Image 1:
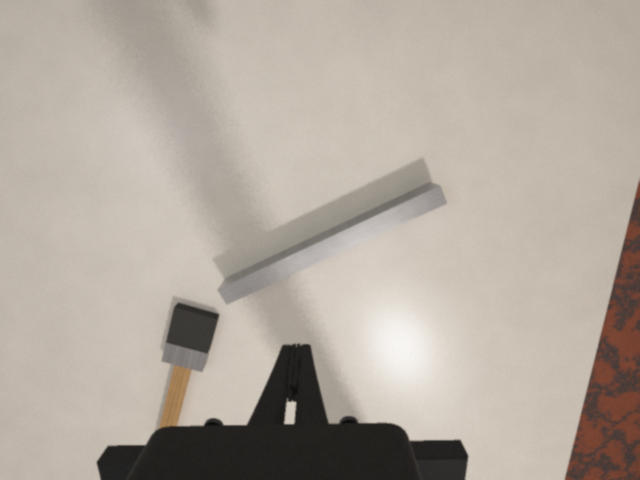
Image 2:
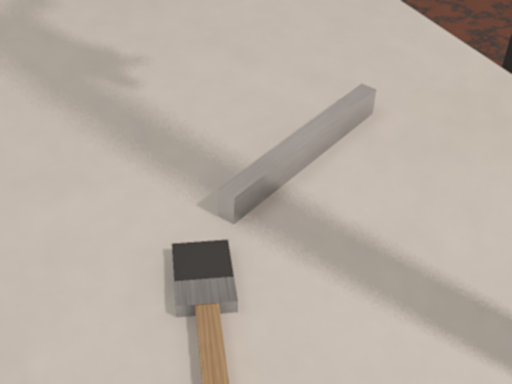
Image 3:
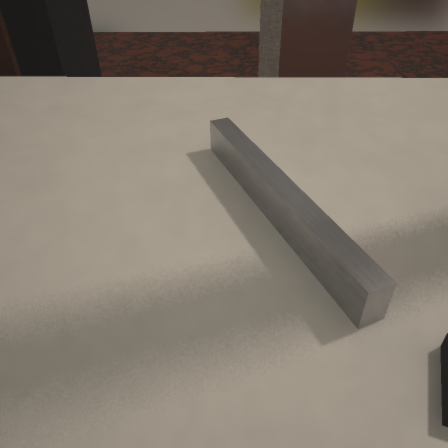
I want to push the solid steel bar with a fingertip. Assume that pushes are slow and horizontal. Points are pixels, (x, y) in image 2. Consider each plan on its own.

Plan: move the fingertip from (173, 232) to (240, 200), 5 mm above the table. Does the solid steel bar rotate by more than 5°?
No

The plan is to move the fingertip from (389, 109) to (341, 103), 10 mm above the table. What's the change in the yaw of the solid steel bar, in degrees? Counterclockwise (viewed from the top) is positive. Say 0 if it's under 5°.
13

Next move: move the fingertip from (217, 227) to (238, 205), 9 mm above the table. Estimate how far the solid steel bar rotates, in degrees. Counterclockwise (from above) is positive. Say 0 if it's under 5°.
0

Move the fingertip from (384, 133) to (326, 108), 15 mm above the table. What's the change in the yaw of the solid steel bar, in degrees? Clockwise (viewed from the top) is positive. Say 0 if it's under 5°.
-16

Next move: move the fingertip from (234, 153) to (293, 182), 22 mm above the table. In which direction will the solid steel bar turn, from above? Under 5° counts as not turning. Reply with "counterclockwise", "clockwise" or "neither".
counterclockwise

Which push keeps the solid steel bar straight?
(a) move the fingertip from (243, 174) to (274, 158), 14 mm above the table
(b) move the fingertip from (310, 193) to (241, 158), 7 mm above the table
(a)
